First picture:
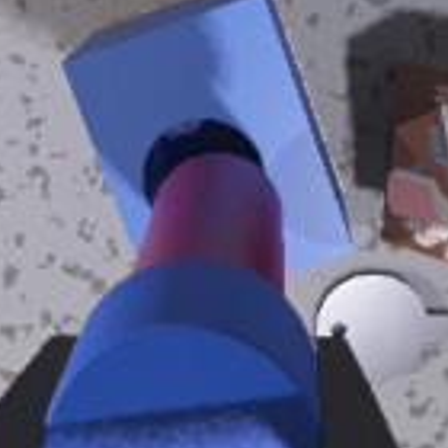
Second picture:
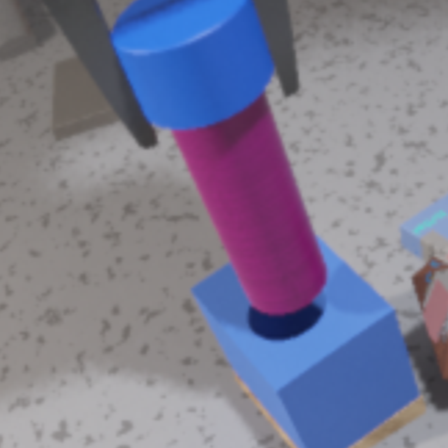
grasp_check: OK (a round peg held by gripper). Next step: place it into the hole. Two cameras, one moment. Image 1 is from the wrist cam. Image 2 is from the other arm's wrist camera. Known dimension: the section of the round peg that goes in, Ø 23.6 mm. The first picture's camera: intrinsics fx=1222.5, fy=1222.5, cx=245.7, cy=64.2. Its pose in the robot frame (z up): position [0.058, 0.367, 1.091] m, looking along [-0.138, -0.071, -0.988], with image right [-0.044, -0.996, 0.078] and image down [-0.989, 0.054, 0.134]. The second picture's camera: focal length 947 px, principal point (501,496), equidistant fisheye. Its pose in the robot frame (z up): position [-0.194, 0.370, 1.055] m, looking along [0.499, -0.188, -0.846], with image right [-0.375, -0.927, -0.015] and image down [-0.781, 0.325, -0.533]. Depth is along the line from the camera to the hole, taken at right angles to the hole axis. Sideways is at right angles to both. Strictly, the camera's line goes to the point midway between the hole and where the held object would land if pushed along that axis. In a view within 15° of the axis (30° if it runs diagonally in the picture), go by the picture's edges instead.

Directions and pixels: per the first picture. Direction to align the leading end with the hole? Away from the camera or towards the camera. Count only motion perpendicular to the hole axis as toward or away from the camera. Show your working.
The first picture: leading end at (219,213), hole at (203,179)
The second picture: leading end at (288,285), hole at (286,308)
Let g be the gap along the axis, d the offset away from the first picture's camera, and s the offset to the right in the first picture
s ≈ 4.0 mm
In the first picture it looks 5.5 mm out along the axis: 0.27 g + 0.96 d - 0.03 s = 5.5
In the second picture it looks 5.6 mm out along the axis: 0.69 g - 0.7 d - 0.19 s = 5.6
Solving: g = 11.8 mm, d = 2.5 mm
Final answer: towards
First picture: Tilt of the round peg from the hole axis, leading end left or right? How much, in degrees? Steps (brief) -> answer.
Leading end at (219,213)
50 mm back along its center line: (203,314)
If it were straight, that would be at (203,314)
The difference has a component of 0.0 px left
At about 6.97 px/mm, that's 0.0 / 6.97 = 0.0 mm
Its rear end leans asin(0.0 / 50) = 0° that way
Final answer: 0°
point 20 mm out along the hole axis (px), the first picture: (197,208)
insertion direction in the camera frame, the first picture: [0.02, -0.17, 0.99]
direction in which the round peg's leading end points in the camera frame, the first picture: [0.02, -0.17, 0.99]
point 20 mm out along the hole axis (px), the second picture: (266,262)
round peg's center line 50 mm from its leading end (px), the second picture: (234,152)
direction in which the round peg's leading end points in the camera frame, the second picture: [0.10, 0.47, 0.88]
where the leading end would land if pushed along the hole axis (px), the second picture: (299,312)
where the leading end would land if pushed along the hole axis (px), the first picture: (221,195)
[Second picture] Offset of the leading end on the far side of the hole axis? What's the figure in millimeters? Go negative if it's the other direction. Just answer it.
-3.5
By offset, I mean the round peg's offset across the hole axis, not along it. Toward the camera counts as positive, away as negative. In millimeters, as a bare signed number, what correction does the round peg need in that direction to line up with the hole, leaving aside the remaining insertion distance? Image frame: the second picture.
-3.5
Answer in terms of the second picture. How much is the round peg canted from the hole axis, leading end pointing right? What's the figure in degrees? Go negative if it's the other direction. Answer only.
0
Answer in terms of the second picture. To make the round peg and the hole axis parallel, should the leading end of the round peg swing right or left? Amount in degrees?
0°
